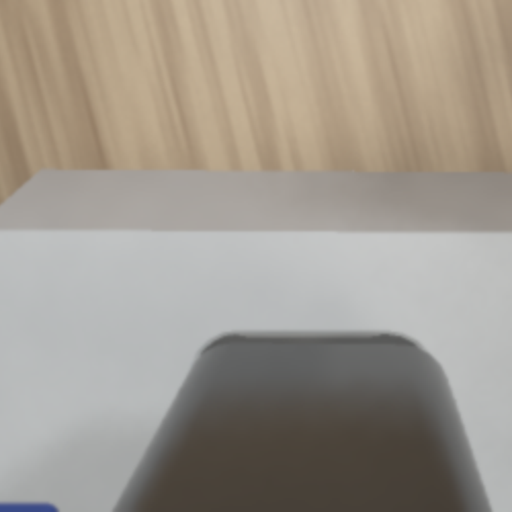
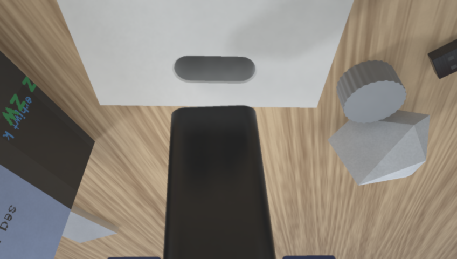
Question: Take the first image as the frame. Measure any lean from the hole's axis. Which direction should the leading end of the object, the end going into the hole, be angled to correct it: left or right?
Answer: left
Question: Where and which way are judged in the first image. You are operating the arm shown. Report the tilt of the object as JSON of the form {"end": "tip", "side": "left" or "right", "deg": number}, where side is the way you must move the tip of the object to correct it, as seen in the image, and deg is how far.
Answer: {"end": "tip", "side": "left", "deg": 3}
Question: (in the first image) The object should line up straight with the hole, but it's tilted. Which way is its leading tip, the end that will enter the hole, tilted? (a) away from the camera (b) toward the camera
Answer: a
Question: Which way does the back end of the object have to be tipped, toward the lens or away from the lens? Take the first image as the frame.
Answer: Away from the lens
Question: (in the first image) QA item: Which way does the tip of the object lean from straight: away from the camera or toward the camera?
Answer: The tip leans 7° away from the camera.
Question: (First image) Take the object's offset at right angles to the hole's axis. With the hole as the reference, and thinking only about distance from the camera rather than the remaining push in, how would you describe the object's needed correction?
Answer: Further from the camera
